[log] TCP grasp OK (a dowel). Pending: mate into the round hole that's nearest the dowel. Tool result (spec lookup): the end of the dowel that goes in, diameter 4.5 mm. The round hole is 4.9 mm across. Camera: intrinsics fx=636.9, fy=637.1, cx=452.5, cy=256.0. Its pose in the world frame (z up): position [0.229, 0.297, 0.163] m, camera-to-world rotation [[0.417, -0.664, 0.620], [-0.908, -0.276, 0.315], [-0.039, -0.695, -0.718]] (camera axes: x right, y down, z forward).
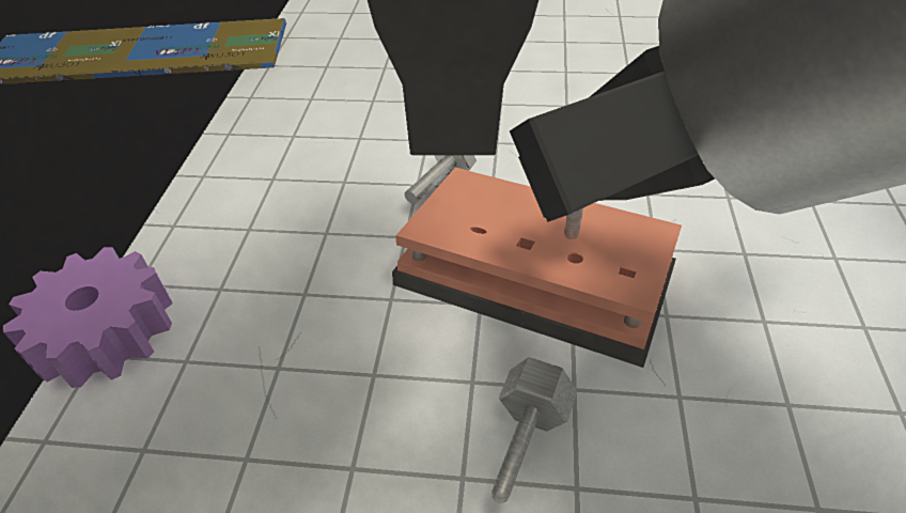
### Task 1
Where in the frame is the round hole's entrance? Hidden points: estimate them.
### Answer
[575, 257]
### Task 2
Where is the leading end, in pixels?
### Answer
[570, 237]
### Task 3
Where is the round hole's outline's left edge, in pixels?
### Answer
[567, 256]
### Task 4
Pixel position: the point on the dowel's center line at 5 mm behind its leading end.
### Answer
[572, 224]
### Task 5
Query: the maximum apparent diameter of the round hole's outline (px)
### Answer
16 px
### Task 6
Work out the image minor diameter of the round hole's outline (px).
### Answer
10 px
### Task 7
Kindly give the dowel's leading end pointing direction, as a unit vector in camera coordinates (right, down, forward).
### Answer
[-0.01, 0.77, 0.64]
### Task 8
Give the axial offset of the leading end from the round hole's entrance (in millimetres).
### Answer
8.0 mm
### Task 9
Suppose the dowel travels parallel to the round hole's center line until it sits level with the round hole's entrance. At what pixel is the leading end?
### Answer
[567, 258]
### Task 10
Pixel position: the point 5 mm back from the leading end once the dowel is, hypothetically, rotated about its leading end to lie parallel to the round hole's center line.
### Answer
[572, 224]
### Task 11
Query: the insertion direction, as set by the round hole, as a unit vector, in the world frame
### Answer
[-0.12, 0.00, -0.99]
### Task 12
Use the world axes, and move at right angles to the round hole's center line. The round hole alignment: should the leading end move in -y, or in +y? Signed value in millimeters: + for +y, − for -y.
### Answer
-2.1
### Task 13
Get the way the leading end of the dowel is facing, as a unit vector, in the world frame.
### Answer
[-0.12, 0.00, -0.99]
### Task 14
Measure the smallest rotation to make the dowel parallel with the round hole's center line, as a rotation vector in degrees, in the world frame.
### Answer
[0, 0, 0]
